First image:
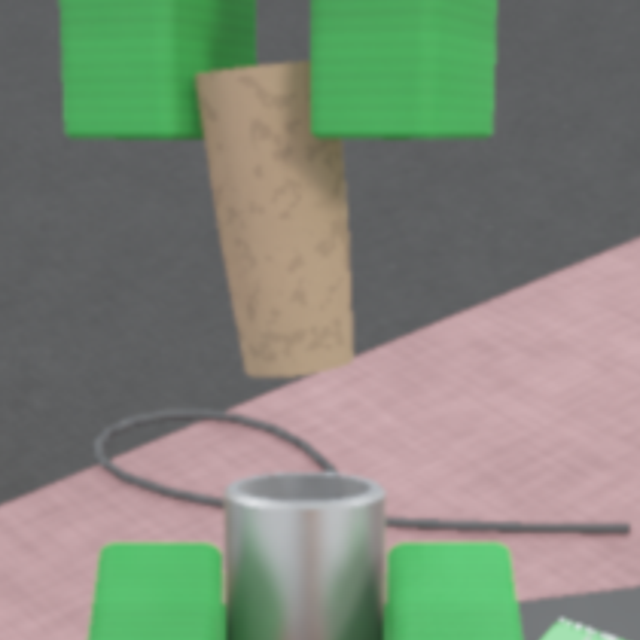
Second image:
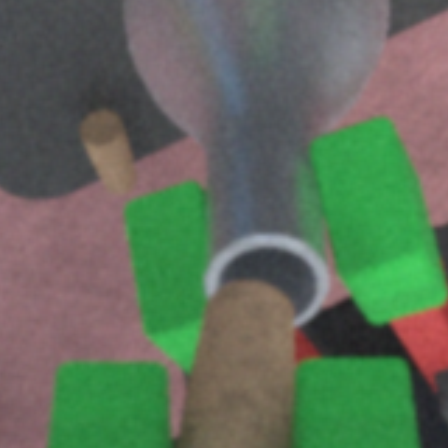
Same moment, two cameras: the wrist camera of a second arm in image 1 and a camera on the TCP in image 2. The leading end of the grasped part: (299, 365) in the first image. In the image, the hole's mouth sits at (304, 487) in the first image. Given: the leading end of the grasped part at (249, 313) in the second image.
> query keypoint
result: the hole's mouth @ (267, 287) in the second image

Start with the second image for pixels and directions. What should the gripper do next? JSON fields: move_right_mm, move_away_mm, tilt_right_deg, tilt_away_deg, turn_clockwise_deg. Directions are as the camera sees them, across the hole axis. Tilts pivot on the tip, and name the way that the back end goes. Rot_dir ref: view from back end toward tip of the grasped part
{"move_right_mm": 2.0, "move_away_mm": 4.4, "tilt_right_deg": 5, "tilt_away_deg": -4, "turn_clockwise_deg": 0}
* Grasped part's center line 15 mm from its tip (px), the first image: (279, 192)
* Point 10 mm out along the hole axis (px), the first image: (304, 372)
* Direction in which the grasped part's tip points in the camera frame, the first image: [0.11, 0.94, 0.32]
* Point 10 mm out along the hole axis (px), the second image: (269, 344)
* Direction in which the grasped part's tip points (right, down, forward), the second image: [0.09, -0.75, 0.65]
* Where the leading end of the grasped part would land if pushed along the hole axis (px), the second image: (248, 257)
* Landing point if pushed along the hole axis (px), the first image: (299, 476)
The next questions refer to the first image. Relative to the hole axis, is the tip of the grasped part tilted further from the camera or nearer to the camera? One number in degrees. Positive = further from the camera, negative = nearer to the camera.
+2
